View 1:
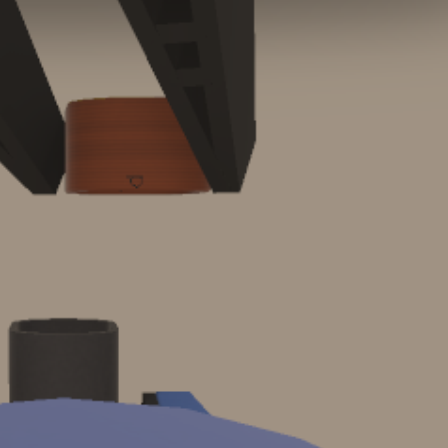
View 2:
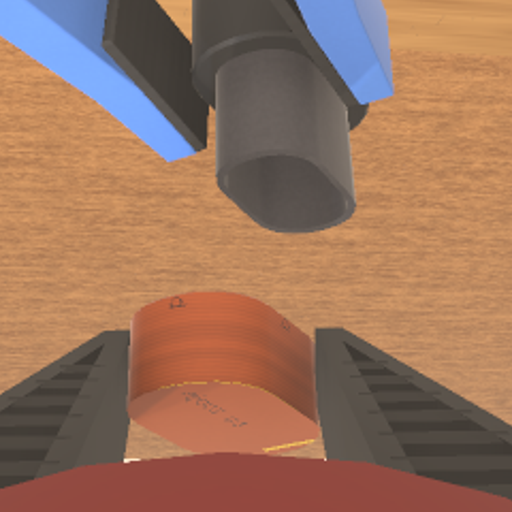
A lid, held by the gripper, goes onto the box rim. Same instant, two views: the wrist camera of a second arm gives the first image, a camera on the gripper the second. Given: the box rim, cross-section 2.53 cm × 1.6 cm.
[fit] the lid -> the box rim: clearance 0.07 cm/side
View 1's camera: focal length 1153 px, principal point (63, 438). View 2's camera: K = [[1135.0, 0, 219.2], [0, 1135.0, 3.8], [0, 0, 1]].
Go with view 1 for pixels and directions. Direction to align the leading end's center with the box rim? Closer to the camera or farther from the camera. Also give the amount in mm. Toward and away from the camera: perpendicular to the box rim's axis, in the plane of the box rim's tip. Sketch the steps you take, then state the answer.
View 1: leading end at (135, 192), box rim at (63, 325)
View 2: leading end at (224, 334), box rim at (287, 194)
Let g be the gap along the axis, d the offset away from view 1's camera, and s the offset to the right in view 1
s ≈ 10.5 mm
In view 1 it looks 19.3 mm out along the axis: 1.0 g + 0.09 d = 19.3
In view 2 it looks -9.7 mm across the axis (right is positive): 0.38 d - 0.92 s = -9.7
Solving: g = 19.3 mm, d = -0.1 mm
So: 0.1 mm farther

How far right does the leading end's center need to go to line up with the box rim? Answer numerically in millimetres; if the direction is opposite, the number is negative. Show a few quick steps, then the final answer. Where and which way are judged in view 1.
Leading end at (135, 192), box rim at (63, 325)
Gap along the axis ≈ 19.4 mm
Pushed straight on, it lands at (134, 326)
Its miss has a component of 70.4 px right
Scale that way ≈ 6.7 px/mm
Offset = 70.4 / 6.7 = 10.5 mm
So: -10.5

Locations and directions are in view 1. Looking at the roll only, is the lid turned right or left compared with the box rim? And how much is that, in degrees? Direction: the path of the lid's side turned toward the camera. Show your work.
Across its leading end, its midline runs from (66, 192) to (204, 192)
Matched to the box rim, that would run from (66, 192) to (205, 192)
So it's rolled about 2° right
So: 2° right

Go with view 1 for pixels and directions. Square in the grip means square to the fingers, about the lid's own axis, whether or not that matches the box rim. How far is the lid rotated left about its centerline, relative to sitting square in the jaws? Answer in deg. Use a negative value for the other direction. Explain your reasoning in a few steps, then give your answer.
Across its leading end, its midline runs from (66, 192) to (204, 192)
Square in the fingers, that would run from (74, 193) to (200, 192)
So it's rolled about 30° right
So: -30

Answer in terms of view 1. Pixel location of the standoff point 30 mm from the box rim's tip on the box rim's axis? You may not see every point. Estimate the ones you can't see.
(63, 118)

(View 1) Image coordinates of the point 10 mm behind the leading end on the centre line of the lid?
(136, 122)

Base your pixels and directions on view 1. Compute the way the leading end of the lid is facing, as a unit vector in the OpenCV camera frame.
[0.00, 0.98, 0.19]

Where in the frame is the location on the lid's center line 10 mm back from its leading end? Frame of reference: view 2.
(225, 407)

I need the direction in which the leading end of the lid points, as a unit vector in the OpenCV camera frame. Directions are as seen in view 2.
[-0.01, -0.78, 0.63]

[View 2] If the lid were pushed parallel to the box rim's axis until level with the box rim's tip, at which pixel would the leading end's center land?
(222, 210)
